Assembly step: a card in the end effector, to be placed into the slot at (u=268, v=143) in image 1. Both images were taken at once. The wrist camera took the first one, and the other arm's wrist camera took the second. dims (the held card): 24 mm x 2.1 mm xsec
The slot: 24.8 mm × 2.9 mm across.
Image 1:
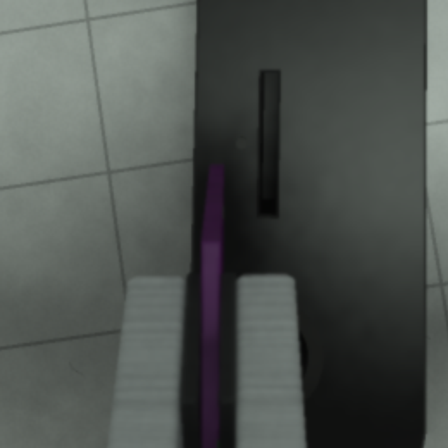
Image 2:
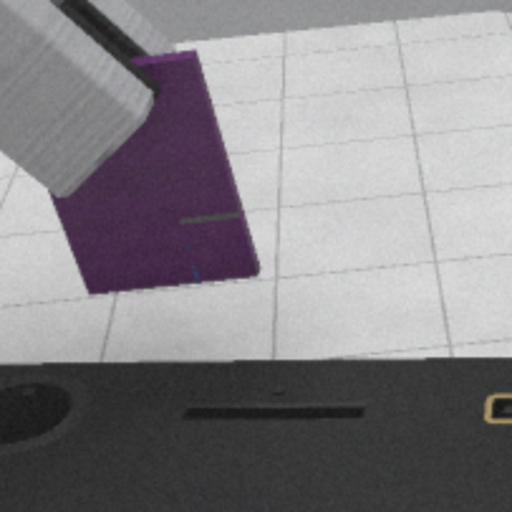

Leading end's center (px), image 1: (216, 241)
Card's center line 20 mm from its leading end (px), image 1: (213, 299)
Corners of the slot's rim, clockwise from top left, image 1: (261, 72), (278, 72), (276, 215), (259, 215)
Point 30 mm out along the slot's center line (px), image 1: (260, 177)
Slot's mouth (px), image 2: (272, 410)
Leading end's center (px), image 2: (174, 282)
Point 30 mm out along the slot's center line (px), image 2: (239, 211)
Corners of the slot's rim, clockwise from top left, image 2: (186, 405), (363, 404), (361, 416), (181, 417)
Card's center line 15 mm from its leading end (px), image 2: (141, 186)
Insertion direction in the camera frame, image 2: [0.08, 0.84, 0.54]
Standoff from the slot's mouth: 16 mm
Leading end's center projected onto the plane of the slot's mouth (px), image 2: (194, 382)
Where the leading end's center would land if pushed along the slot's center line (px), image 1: (226, 215)
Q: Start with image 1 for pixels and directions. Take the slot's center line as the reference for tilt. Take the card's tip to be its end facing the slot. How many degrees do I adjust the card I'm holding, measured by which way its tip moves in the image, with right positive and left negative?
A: 5°
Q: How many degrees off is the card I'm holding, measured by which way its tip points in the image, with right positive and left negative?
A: -5°
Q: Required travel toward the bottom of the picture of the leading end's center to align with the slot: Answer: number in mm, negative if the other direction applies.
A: -13
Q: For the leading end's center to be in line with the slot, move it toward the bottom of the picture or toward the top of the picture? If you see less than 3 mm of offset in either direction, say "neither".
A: Up
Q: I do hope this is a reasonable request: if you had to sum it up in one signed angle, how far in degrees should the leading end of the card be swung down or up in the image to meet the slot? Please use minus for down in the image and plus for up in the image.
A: -5°
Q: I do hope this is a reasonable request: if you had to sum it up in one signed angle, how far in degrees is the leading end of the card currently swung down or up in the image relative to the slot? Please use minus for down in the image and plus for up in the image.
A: +5°
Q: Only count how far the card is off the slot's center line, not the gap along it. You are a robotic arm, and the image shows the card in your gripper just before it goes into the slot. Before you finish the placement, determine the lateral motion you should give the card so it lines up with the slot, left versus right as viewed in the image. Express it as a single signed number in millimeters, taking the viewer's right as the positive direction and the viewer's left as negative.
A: +7 mm
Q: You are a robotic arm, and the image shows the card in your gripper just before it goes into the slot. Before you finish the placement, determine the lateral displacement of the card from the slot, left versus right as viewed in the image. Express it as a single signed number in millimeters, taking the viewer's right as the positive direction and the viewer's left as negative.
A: -7 mm
